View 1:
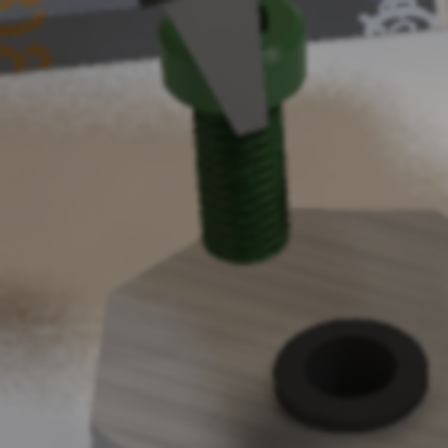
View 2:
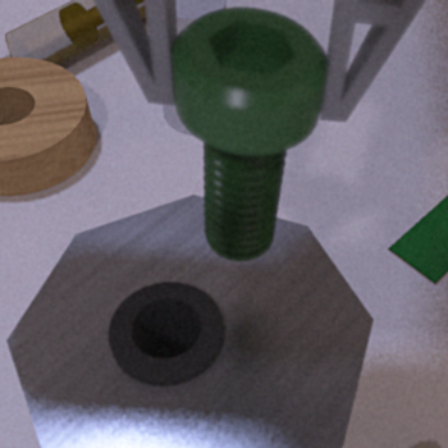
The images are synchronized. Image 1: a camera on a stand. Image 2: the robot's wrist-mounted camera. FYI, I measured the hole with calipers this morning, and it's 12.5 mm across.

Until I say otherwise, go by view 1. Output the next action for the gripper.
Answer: Swing the held part's top 2° toward the viewer, pivoting on its tip. Shift the held part 13 mm to the right and 10 mm toward the viewer. Then push it straight in.
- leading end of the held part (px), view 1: x=246, y=240
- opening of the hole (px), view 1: x=350, y=366
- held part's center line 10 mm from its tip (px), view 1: x=242, y=179
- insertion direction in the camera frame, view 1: [-0.03, 0.76, 0.65]
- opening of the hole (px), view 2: x=166, y=327
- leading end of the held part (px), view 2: x=239, y=235
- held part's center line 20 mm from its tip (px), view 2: x=245, y=145
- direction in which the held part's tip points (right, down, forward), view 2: [-0.12, 0.52, 0.85]
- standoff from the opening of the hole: 14 mm
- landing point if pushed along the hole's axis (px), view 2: x=239, y=282
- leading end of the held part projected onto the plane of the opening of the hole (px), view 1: x=251, y=321

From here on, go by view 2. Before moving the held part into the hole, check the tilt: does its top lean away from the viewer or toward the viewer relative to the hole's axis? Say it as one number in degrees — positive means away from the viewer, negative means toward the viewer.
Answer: -1
